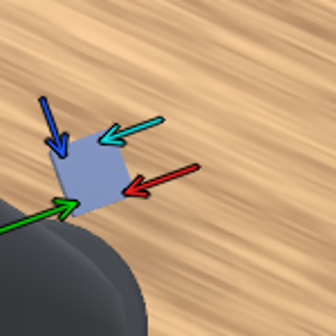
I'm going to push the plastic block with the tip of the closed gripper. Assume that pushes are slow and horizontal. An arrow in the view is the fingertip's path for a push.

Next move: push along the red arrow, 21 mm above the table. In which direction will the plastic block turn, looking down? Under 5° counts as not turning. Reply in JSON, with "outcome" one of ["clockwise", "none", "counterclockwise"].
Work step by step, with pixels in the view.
The push goes from (196, 166) to (126, 192).
In the view, it goes mostly left.
The center of mass is at (91, 173).
The push's line passes below the center of mass.
Pushing left, below the center of mass, turns it clockwise.
Answer: {"outcome": "clockwise"}
